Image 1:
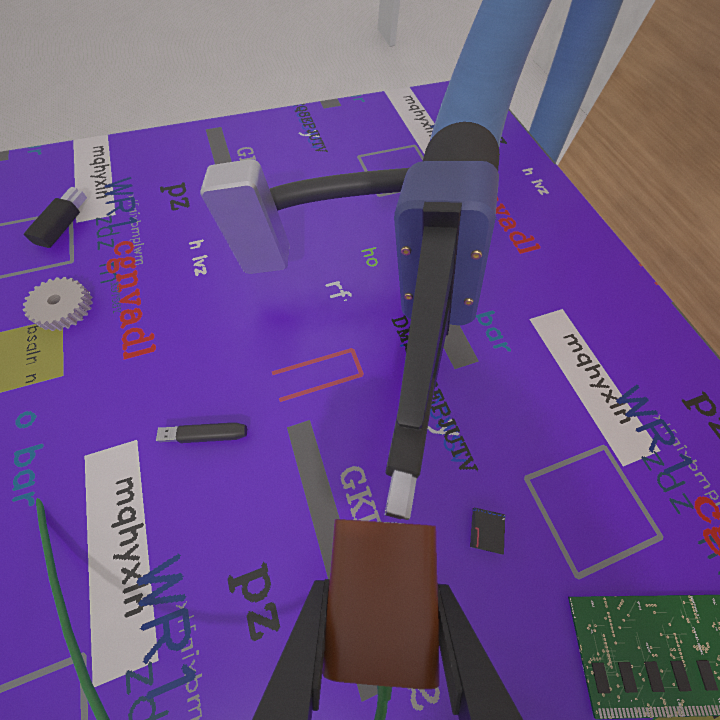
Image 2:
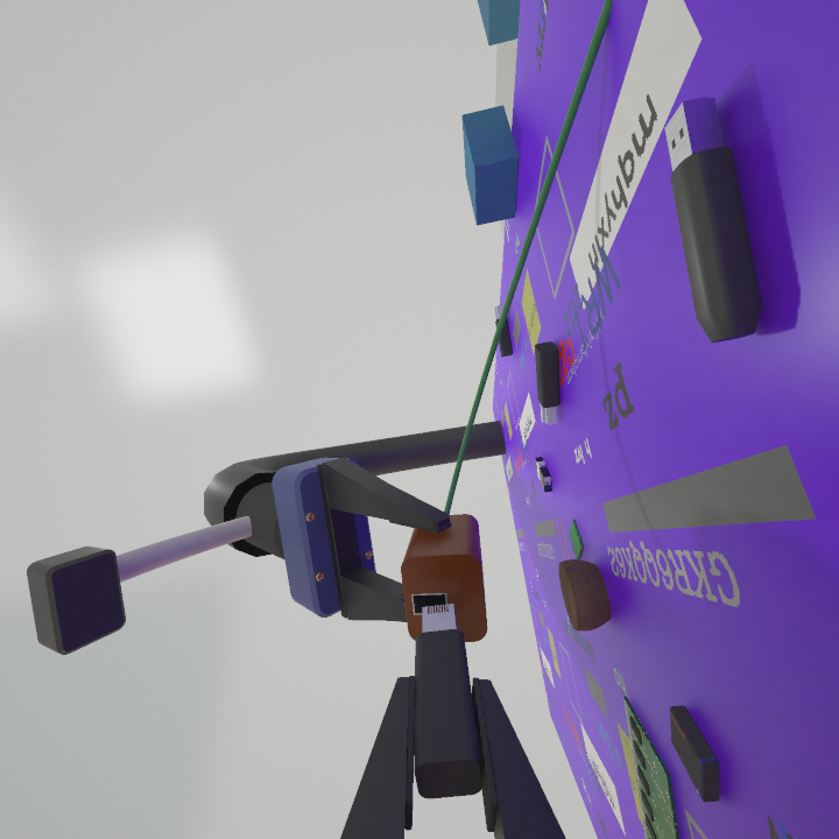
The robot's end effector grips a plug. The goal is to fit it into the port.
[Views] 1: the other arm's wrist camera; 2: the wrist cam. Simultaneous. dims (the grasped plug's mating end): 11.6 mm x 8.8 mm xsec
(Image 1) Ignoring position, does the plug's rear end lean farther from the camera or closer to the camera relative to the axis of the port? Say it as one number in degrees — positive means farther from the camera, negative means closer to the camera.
6
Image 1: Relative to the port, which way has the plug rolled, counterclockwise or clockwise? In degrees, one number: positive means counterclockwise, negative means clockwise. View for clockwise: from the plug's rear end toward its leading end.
1
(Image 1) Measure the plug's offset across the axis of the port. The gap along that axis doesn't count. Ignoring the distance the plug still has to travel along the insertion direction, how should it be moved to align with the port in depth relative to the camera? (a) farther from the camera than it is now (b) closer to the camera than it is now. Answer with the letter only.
b
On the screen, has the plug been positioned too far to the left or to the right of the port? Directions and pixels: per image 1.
It has been positioned too far to the right.
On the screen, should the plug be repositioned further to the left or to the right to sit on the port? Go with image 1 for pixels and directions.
It should be repositioned further to the left.
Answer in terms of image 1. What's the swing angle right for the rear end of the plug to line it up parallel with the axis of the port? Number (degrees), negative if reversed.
-10
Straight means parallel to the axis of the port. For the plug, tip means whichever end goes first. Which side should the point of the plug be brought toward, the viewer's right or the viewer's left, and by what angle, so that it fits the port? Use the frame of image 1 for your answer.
The viewer's right, 10°
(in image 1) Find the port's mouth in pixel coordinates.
(388, 522)
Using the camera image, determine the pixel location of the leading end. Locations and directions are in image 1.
(394, 515)
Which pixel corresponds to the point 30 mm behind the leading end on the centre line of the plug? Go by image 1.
(408, 438)
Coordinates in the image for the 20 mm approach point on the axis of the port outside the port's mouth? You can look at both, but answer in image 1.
(390, 464)
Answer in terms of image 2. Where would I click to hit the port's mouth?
(430, 603)
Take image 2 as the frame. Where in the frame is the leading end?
(438, 612)
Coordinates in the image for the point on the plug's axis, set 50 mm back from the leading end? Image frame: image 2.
(447, 754)
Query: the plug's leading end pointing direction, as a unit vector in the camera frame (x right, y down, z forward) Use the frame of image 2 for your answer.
[0.00, -0.28, 0.96]
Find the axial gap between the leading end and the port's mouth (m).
0.002 m
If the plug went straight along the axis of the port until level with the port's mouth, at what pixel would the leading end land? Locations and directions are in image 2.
(439, 608)
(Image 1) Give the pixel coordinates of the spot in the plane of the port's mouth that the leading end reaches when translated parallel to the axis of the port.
(394, 522)
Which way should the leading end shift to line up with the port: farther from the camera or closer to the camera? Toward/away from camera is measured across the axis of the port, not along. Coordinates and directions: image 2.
closer
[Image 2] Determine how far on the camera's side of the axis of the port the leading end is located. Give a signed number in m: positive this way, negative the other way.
-0.001
